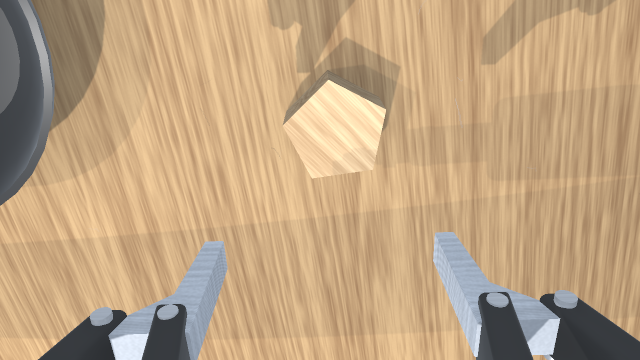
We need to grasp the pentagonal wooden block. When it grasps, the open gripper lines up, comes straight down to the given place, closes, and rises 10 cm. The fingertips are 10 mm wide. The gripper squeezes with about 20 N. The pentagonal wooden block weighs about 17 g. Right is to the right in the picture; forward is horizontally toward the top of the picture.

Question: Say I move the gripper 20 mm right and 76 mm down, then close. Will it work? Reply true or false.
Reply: false

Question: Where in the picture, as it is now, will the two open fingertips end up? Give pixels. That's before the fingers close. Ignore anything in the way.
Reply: [301, 165] and [438, 159]
